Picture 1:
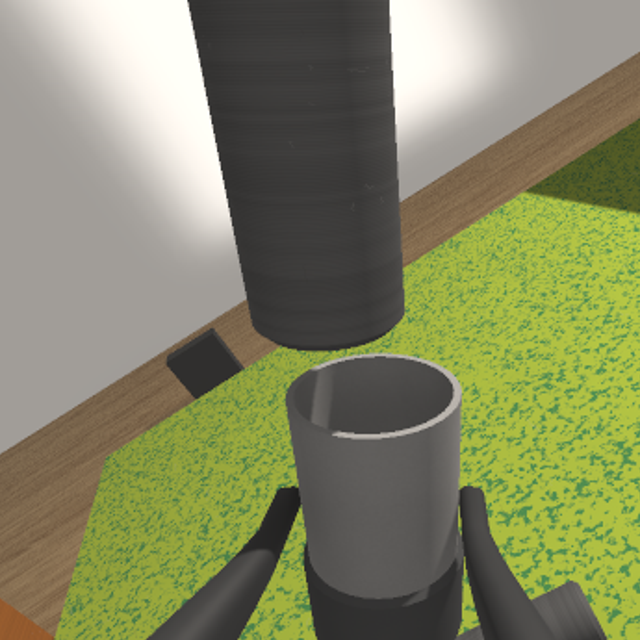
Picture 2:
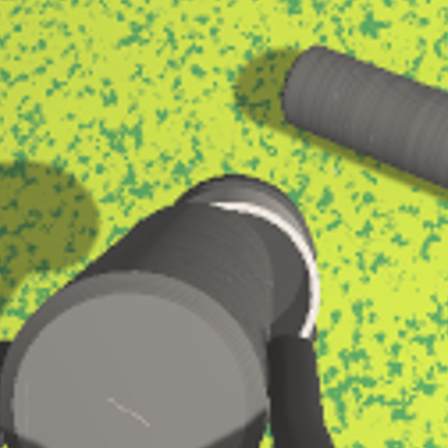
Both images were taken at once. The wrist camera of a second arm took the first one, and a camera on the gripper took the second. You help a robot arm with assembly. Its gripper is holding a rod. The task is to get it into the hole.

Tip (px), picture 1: (330, 323)
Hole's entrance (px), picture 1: (374, 391)
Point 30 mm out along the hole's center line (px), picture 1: (364, 237)
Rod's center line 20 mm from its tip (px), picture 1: (316, 212)
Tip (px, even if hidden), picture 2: (194, 279)
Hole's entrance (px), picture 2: (229, 292)
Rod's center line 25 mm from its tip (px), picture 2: (183, 302)
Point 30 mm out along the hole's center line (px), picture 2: (225, 320)
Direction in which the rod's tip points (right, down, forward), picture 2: [0.01, -0.13, 0.99]
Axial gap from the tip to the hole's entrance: 14.0 mm
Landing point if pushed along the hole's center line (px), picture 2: (198, 268)
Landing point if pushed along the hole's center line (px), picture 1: (337, 389)
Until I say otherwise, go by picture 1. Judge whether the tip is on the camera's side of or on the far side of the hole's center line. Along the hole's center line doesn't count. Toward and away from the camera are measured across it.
Far side
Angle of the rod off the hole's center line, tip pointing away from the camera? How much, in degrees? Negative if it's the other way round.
+0.6
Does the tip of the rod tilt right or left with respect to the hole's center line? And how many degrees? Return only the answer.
1.2° right
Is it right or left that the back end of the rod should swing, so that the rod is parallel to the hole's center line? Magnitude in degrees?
1.2° right
